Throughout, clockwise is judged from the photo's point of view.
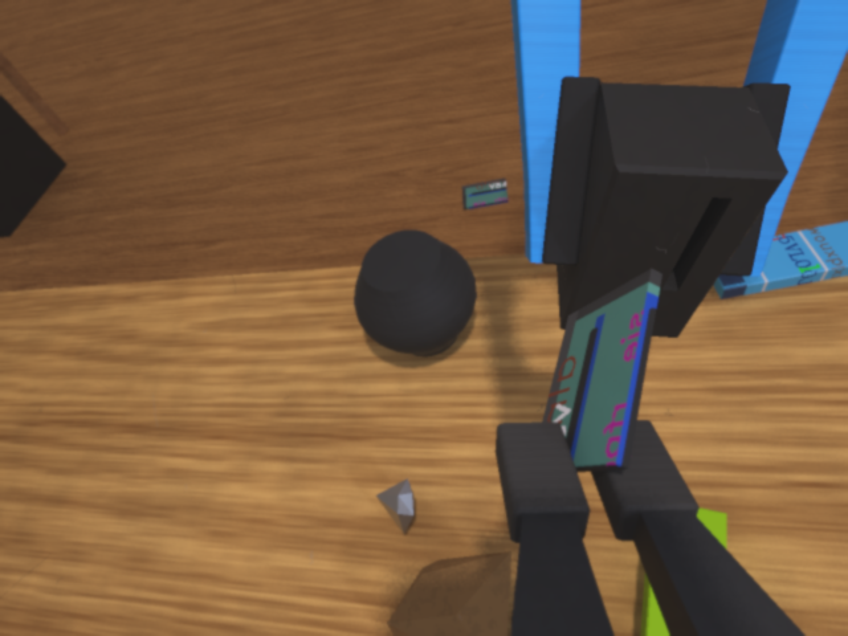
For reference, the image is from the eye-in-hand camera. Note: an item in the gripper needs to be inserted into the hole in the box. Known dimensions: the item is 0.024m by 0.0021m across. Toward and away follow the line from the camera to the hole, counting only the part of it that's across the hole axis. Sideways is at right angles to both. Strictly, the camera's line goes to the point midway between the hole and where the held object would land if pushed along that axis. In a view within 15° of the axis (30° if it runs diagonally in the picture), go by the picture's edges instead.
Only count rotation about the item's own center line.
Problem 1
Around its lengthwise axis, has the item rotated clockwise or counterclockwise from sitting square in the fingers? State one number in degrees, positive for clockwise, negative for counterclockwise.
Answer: 18.9
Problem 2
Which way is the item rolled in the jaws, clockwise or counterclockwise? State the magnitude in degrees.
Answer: clockwise, 18.9°
